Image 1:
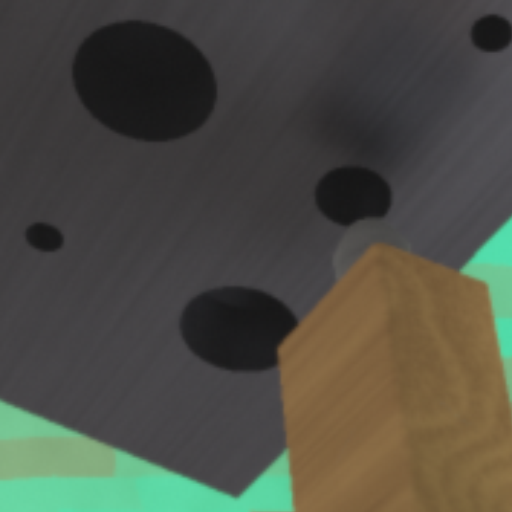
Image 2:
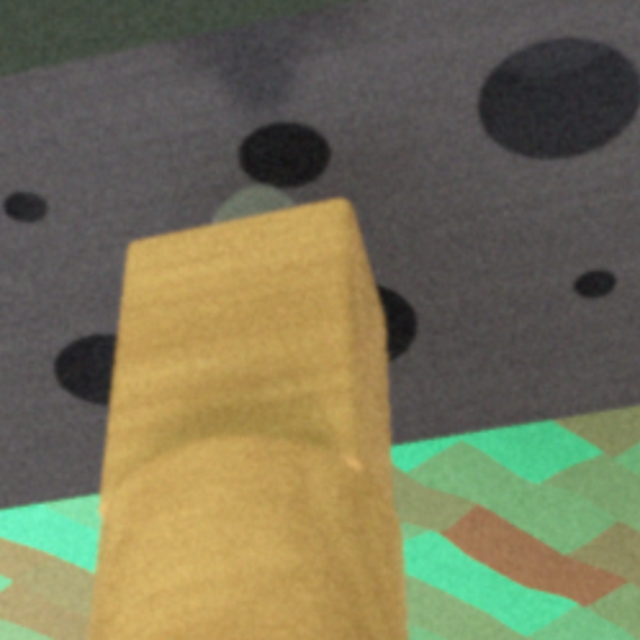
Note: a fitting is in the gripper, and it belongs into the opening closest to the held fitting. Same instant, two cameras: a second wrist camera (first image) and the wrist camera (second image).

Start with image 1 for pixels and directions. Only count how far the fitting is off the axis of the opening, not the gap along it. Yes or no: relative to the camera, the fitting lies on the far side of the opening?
No
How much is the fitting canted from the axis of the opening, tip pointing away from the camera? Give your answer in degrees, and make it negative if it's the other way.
-7
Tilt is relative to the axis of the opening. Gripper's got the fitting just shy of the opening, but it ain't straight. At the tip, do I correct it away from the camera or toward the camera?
Away
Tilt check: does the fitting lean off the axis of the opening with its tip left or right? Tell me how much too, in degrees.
Left, 8°
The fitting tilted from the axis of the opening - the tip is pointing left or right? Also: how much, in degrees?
Left, 8°
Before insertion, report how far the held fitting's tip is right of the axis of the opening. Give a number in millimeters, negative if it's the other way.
2
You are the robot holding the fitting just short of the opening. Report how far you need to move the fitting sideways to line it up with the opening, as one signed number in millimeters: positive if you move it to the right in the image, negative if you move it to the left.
-2 mm
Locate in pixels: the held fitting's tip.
(370, 235)
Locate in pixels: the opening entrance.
(353, 197)
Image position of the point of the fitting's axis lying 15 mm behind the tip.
(388, 369)
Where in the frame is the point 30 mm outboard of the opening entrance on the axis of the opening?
(339, 442)
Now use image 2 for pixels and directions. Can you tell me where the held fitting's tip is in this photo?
(260, 209)
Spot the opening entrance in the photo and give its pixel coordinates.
(284, 155)
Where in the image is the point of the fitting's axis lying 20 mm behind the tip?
(255, 381)
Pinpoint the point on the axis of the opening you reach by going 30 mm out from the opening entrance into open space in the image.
(290, 464)
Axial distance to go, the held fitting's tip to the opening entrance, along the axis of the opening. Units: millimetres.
6 mm
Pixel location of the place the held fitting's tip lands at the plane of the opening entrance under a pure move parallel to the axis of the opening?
(259, 151)
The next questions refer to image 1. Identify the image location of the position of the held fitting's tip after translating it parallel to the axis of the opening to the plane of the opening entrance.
(372, 189)
